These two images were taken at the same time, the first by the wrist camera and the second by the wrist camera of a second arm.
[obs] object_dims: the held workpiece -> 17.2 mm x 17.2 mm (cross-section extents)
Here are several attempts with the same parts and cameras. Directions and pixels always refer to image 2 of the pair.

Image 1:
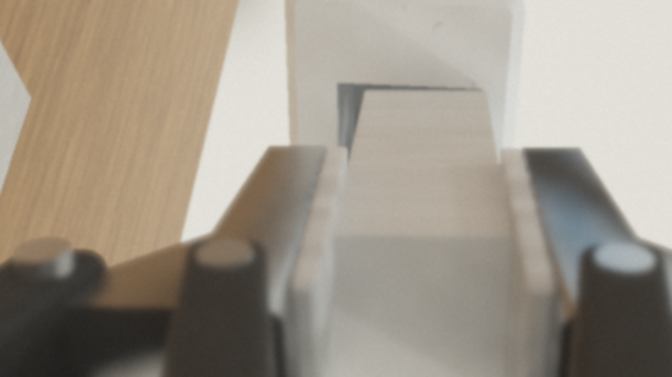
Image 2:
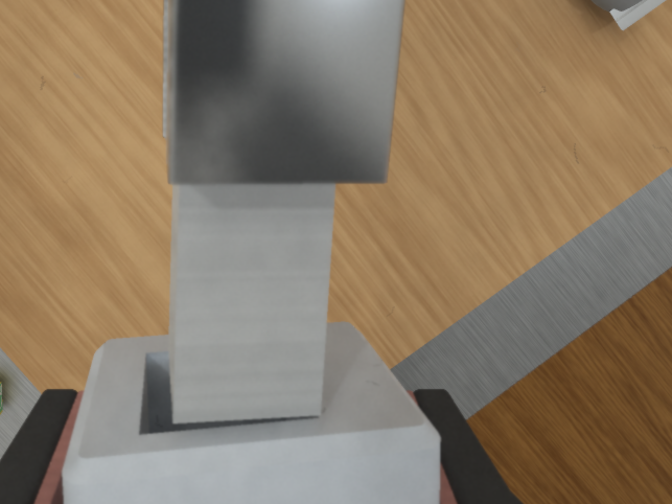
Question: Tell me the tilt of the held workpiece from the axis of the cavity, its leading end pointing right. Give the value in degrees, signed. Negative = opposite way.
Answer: -4
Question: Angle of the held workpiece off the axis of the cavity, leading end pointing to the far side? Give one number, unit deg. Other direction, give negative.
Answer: 3
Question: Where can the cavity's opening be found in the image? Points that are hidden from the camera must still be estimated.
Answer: x=222, y=381
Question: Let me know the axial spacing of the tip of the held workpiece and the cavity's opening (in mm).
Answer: 1.6 mm

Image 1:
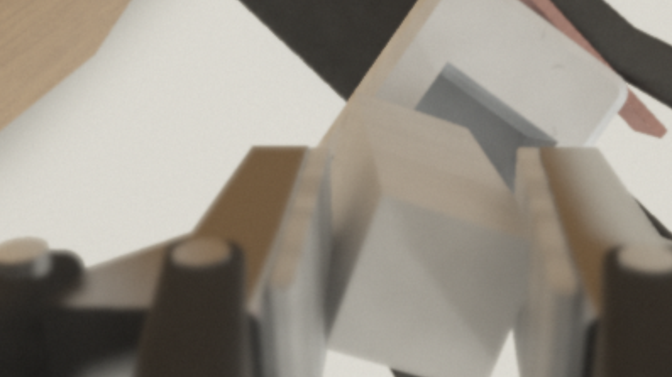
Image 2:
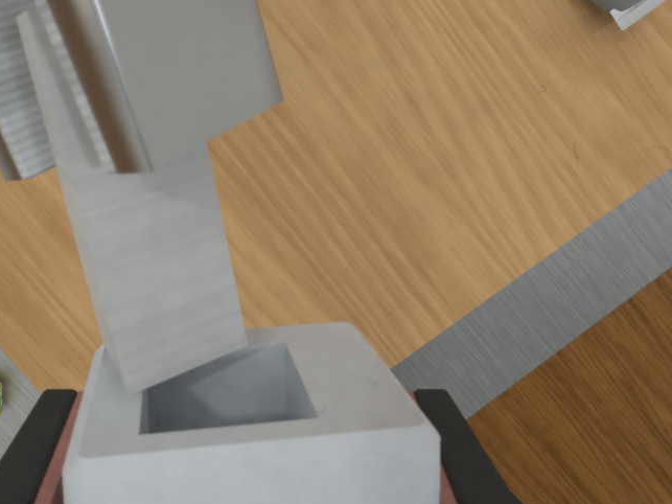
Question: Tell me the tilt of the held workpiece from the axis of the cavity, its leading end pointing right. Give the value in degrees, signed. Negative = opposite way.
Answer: 10
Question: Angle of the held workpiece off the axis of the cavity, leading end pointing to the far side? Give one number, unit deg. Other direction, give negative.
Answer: 7
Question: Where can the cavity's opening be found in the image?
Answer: x=222, y=381
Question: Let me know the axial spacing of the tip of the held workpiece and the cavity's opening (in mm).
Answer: 2.3 mm

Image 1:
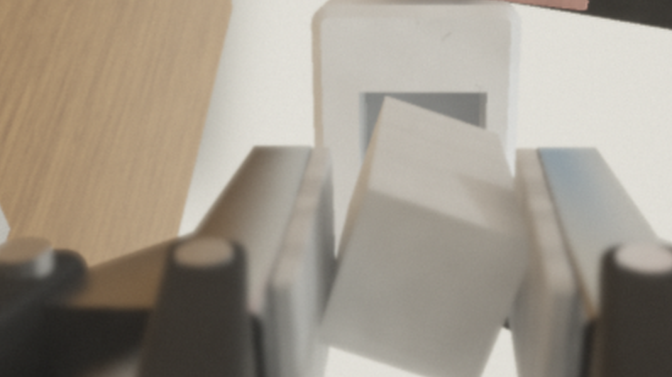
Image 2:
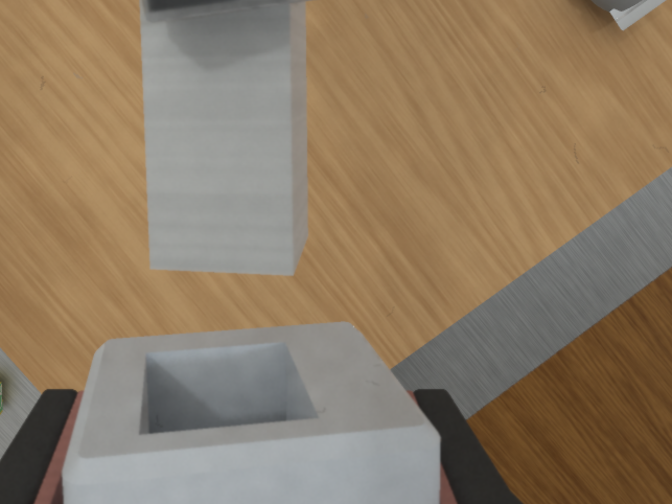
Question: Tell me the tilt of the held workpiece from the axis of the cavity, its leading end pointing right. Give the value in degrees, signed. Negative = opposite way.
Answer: 0
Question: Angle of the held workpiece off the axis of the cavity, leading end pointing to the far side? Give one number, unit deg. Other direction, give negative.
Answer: 0
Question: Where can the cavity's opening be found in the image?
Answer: x=222, y=381
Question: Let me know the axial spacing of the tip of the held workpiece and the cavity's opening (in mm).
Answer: 17.7 mm
